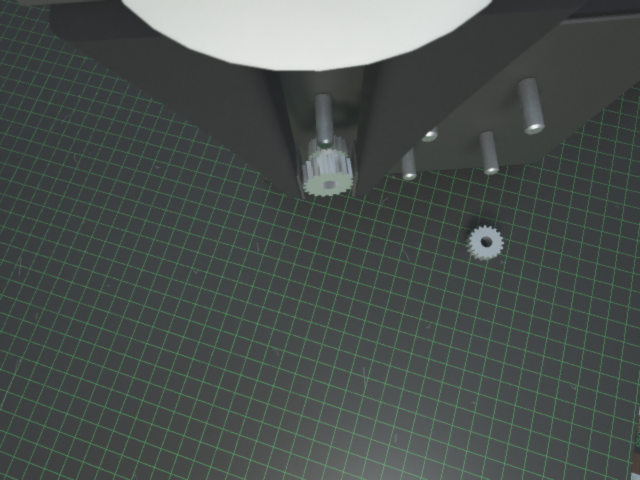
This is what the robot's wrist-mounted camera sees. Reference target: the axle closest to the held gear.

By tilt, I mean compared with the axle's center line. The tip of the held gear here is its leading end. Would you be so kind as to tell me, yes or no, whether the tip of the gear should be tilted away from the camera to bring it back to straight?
No
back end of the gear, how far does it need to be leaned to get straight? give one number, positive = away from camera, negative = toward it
+5°
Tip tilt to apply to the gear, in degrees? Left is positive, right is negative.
-4°
